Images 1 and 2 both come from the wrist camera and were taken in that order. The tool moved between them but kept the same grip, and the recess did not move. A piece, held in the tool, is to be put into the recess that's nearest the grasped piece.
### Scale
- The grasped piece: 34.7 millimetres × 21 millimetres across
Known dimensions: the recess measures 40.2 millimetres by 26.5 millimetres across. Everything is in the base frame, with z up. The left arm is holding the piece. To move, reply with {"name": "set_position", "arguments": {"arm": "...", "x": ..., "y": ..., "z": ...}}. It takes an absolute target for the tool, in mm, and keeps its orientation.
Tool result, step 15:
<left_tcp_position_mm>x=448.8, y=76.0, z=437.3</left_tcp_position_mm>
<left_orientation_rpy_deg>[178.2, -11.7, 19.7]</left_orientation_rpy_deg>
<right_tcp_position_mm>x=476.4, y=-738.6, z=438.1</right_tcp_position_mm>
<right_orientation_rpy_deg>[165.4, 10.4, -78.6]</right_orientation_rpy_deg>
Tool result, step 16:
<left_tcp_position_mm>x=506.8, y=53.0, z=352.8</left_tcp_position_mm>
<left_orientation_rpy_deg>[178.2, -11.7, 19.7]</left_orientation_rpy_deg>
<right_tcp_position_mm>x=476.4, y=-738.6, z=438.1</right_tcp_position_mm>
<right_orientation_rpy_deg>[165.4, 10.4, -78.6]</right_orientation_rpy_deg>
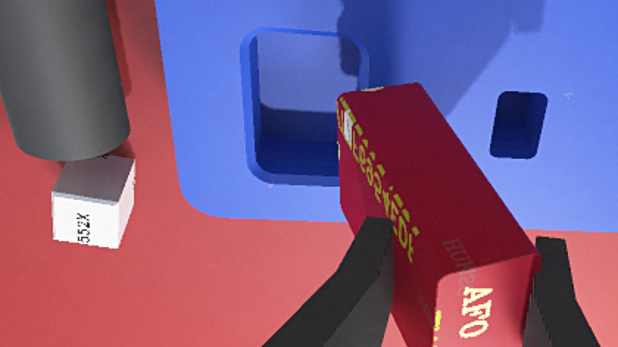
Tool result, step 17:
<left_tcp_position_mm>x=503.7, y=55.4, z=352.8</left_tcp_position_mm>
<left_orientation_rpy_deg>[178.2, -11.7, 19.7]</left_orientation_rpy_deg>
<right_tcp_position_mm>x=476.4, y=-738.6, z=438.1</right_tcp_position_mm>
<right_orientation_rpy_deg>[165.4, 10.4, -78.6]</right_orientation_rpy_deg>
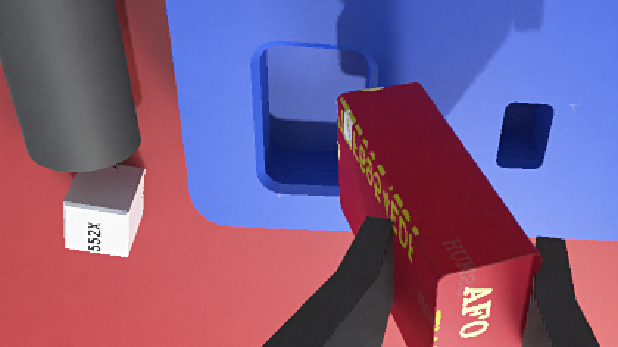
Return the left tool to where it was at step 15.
{"name": "set_position", "arguments": {"arm": "left", "x": 448.8, "y": 76.0, "z": 437.3}}
